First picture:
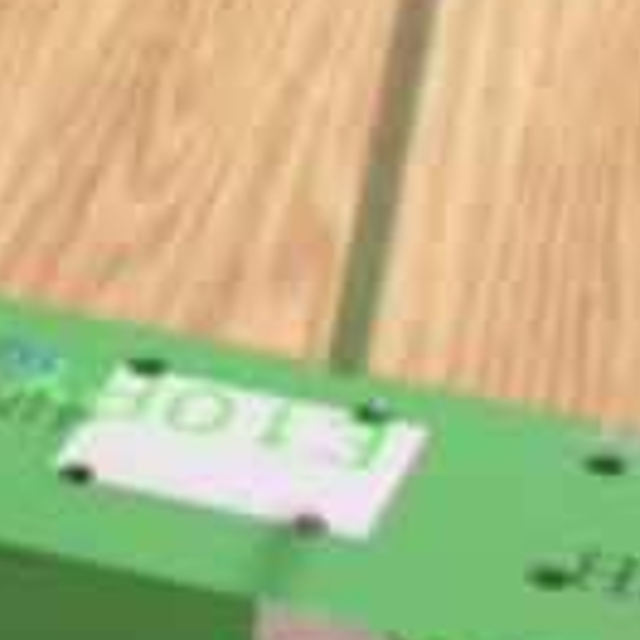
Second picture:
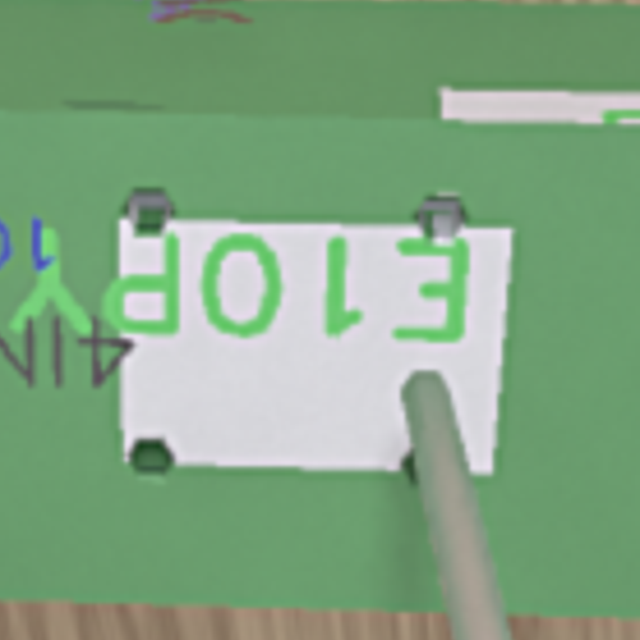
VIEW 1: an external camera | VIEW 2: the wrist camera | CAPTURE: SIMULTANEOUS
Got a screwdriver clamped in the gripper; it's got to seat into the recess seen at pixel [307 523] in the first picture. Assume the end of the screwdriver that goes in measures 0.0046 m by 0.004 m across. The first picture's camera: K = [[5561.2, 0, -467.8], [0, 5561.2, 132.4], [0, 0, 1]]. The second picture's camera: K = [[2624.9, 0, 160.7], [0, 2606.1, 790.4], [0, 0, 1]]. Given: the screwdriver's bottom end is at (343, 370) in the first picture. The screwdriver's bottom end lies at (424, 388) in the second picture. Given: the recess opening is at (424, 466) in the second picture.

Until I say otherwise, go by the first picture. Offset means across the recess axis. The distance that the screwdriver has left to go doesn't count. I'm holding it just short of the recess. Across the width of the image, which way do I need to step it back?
To the left.

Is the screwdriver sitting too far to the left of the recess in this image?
No

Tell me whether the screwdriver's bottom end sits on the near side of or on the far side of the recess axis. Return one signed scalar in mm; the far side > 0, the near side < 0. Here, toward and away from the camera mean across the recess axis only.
15.0

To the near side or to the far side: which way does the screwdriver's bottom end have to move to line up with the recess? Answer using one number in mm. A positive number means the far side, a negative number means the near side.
-15.0

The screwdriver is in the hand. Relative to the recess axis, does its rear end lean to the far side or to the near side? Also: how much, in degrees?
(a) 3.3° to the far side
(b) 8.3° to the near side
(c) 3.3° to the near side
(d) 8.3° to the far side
c

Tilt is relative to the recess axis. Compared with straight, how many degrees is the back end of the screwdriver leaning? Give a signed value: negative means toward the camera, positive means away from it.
-3.3°

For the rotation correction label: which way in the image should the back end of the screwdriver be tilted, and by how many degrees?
Left, 5.3°

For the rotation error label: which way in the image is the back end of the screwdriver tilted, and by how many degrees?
Right, 5.3°
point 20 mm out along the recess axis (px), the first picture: (321, 365)
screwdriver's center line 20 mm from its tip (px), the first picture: (374, 218)
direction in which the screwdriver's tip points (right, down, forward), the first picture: [-0.09, 0.85, 0.51]
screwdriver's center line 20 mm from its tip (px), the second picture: (452, 509)
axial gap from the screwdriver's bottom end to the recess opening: 11.4 mm
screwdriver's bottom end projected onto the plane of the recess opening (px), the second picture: (421, 328)
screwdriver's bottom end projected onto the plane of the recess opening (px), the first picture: (335, 458)
